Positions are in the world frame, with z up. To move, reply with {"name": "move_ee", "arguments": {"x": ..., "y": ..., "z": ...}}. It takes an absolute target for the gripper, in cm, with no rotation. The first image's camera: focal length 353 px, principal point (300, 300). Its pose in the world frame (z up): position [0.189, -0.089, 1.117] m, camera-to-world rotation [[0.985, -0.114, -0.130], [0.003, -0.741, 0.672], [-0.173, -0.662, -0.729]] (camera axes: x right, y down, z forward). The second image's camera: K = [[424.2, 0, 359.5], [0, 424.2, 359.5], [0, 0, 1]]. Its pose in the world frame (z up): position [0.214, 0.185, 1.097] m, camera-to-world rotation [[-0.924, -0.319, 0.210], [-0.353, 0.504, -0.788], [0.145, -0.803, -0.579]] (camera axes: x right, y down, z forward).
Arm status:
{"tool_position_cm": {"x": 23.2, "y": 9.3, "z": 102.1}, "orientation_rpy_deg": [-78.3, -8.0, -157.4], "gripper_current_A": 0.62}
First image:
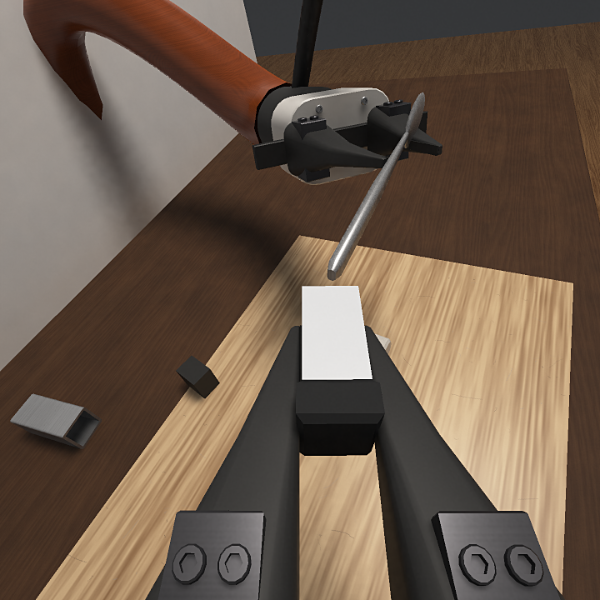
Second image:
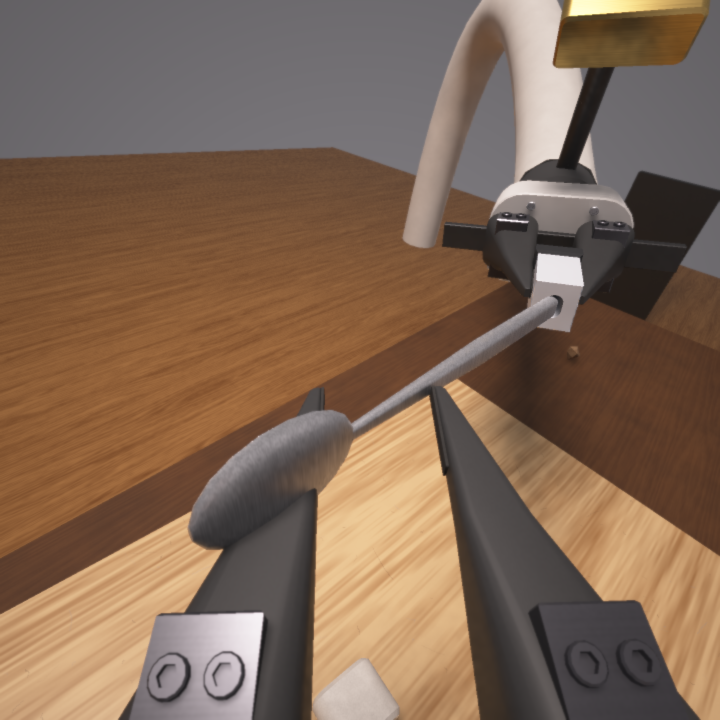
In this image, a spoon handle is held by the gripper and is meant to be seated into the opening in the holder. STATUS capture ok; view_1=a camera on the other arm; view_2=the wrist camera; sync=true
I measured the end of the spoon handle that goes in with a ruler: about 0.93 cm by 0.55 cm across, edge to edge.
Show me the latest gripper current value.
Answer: 0.62 A
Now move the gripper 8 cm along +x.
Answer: {"name": "move_ee", "arguments": {"x": 31.2, "y": 9.3, "z": 102.1}}
